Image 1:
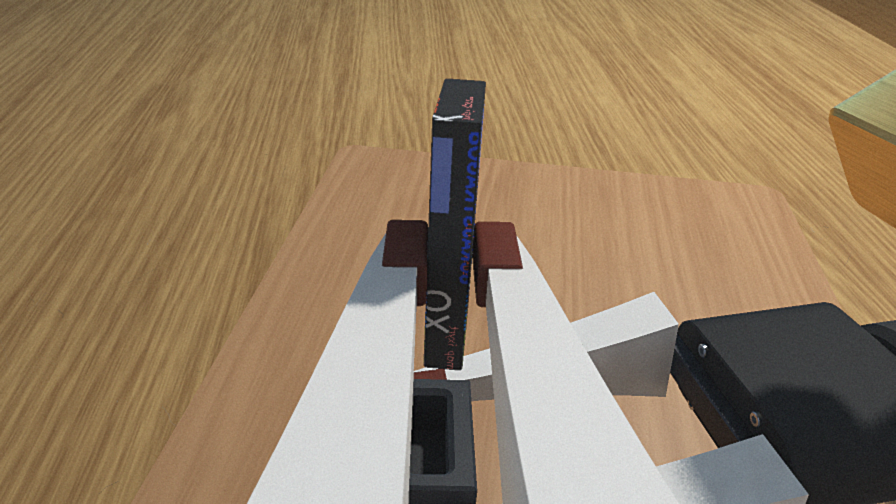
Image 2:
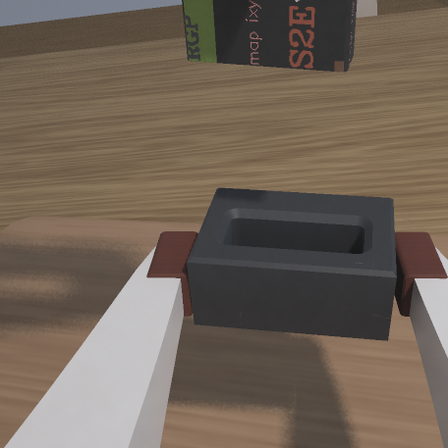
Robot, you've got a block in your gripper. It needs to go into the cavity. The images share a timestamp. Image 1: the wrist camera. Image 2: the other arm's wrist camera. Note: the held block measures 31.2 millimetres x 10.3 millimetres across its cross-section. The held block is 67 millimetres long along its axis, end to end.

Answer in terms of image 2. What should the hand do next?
Twist the block 5.6° counterclockwise, as seen from its rear end. Move the block 5.1 mm right and 3.3 mm away from the camera. Then push it straight in.

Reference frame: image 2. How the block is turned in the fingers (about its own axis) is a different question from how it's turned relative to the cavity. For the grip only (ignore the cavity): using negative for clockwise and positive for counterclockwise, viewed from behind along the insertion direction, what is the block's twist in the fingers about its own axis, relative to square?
-5.6°

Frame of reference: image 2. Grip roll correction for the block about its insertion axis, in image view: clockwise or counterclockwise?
counterclockwise
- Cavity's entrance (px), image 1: [429, 428]
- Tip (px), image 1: [447, 332]
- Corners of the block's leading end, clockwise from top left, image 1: [434, 298], [468, 301], [462, 371], [422, 367]
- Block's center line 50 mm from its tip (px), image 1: [457, 167]
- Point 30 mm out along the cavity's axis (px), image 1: [432, 356]
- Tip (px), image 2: [270, 57]
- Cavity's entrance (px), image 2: [294, 229]
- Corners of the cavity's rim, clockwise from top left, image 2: [231, 211], [365, 220], [364, 249], [221, 240]
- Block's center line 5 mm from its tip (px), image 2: [270, 31]
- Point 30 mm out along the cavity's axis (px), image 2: [296, 113]
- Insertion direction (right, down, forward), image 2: [0.01, 0.81, 0.59]
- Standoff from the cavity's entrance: 43.1 mm
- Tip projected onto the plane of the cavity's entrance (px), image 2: [273, 237]
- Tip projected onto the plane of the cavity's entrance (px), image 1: [441, 439]

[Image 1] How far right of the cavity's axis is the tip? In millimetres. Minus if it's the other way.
4.0

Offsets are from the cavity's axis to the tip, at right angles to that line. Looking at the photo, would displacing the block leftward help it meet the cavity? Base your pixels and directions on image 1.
Yes
